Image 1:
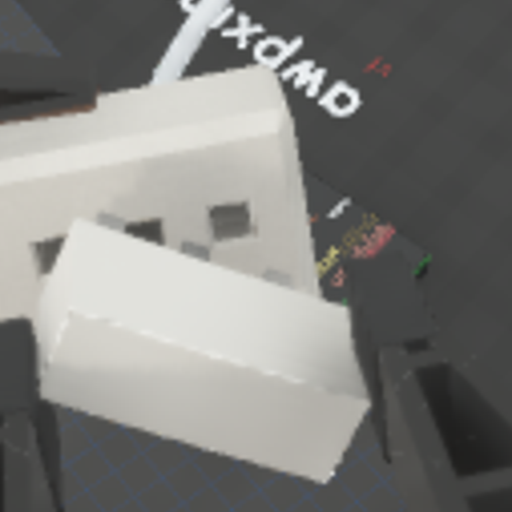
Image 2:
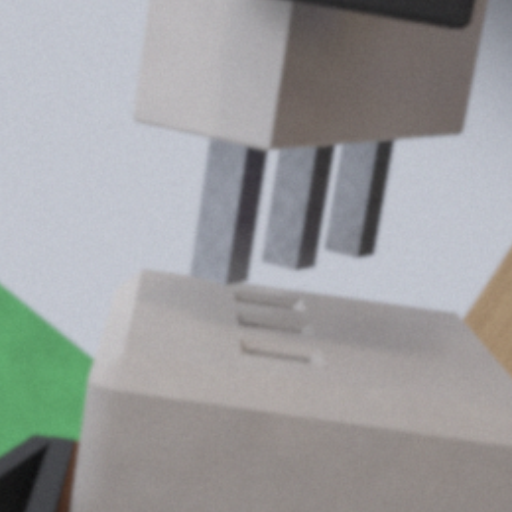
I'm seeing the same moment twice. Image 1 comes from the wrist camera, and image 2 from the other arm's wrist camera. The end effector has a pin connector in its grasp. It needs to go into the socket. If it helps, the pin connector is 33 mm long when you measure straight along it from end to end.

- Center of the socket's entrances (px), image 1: [144, 241]
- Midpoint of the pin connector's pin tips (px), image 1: [191, 254]
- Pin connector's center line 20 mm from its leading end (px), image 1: [198, 337]
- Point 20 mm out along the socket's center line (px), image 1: [155, 320]
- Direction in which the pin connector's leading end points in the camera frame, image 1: [-0.11, -0.35, 0.93]
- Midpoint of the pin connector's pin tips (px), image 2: [288, 264]
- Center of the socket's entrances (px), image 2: [274, 323]
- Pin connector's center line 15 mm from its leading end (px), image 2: [315, 100]
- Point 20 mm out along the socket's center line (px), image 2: [311, 96]
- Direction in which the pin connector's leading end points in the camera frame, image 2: [-0.13, 0.95, 0.27]
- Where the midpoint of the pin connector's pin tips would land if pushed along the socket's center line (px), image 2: [280, 312]
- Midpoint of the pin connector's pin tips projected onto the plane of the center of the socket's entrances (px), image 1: [188, 238]
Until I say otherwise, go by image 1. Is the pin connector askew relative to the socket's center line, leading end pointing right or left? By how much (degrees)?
3° right
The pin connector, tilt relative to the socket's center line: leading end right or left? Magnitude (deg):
3° right
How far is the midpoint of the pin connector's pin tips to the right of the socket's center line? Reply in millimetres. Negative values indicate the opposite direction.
+5.9
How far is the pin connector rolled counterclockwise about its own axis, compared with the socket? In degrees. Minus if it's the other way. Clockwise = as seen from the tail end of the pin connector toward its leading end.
-32
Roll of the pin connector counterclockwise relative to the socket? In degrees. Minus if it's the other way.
-32
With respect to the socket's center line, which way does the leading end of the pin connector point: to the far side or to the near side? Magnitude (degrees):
0°
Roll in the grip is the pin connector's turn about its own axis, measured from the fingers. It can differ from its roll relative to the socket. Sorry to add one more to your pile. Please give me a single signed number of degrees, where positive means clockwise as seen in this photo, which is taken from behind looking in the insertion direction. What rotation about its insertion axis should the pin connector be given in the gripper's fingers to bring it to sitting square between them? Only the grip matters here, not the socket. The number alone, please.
-31
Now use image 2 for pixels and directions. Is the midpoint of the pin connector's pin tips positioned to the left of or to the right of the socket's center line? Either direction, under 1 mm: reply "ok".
ok
